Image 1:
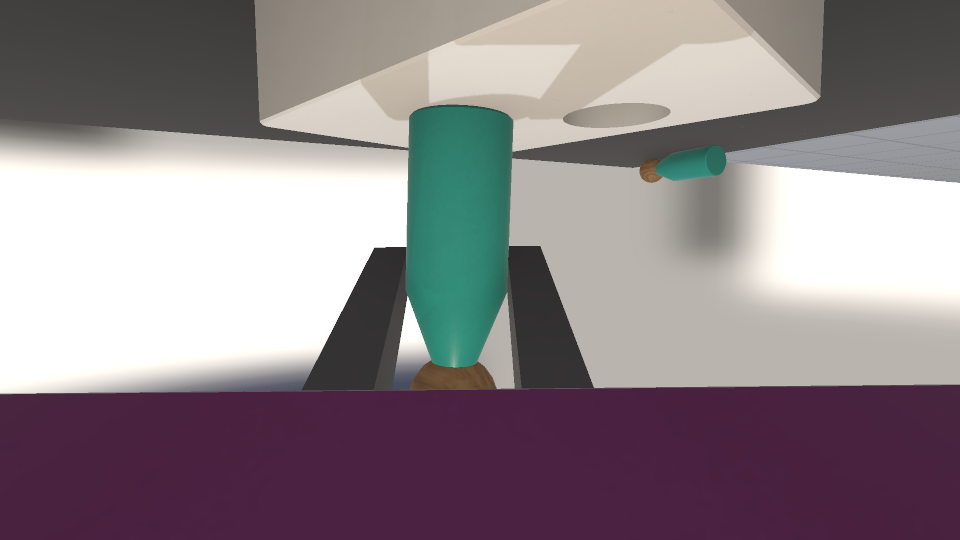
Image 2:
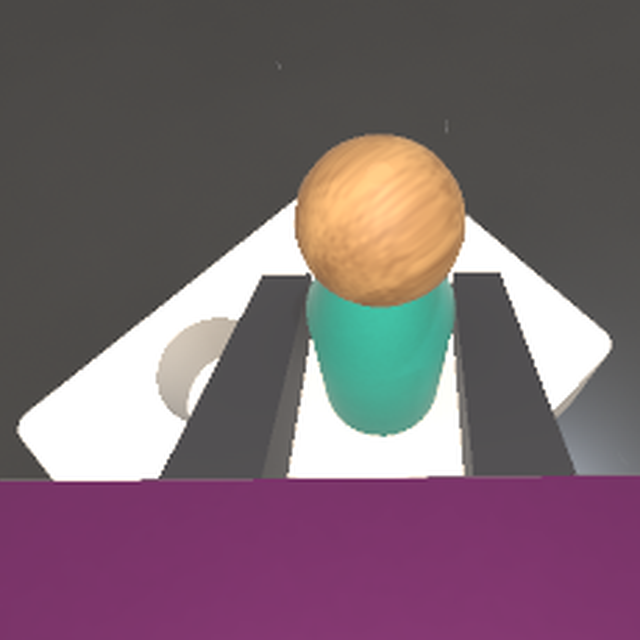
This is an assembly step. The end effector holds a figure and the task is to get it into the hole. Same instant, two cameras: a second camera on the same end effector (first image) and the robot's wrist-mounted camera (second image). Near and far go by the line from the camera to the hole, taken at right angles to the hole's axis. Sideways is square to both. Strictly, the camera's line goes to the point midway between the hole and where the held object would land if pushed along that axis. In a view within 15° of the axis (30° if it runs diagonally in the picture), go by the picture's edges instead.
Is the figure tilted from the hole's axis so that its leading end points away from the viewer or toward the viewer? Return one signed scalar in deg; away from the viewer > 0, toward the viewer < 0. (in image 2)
1.3
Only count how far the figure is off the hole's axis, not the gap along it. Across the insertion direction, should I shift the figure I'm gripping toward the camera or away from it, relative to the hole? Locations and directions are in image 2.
I should shift it away from the camera.
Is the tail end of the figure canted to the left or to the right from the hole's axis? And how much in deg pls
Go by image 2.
2.1 degrees right
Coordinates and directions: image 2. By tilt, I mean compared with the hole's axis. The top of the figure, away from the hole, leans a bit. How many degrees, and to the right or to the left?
2.1° to the right
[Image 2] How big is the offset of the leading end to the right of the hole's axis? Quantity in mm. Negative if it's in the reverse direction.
24.4
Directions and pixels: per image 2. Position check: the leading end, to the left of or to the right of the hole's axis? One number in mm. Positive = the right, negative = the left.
24.4
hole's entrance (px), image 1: (615, 116)
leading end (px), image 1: (461, 117)
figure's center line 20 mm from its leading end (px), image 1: (458, 226)
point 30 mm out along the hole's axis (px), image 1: (613, 274)
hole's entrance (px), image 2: (213, 369)
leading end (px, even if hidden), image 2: (381, 381)
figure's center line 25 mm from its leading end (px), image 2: (381, 326)
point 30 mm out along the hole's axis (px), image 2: (153, 297)
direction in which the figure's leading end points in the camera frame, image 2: [-0.04, 0.40, 0.92]
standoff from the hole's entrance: 0.5 mm
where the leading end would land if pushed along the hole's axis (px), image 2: (382, 382)
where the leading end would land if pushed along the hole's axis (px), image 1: (461, 114)
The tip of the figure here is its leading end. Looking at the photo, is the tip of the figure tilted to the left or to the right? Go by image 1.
To the right.
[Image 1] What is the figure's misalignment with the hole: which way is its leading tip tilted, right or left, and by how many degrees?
Right, 2.4 degrees
